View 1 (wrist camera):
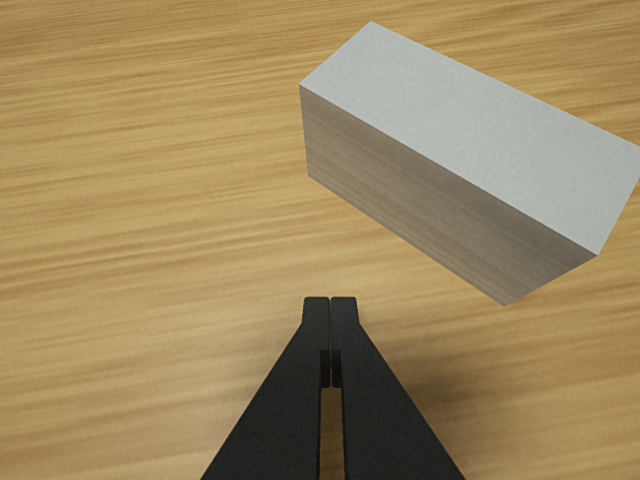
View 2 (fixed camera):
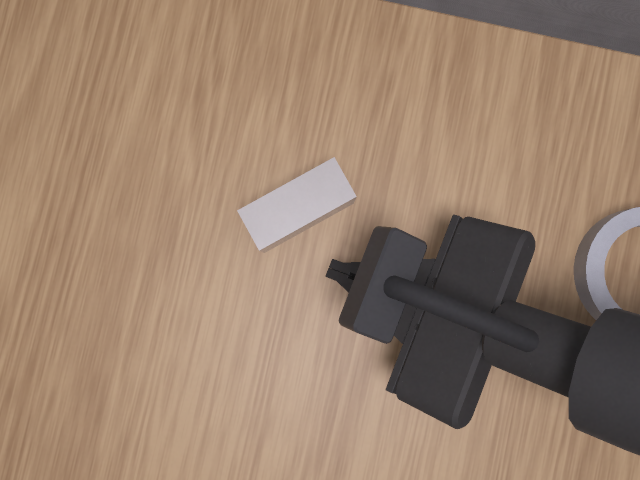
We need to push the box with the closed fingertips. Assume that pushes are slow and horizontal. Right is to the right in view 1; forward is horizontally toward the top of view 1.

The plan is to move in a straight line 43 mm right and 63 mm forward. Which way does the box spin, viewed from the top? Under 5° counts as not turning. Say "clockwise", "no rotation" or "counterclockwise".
clockwise

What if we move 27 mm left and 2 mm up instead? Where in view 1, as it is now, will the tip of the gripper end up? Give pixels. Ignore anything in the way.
[239, 313]

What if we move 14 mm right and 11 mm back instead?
[379, 352]
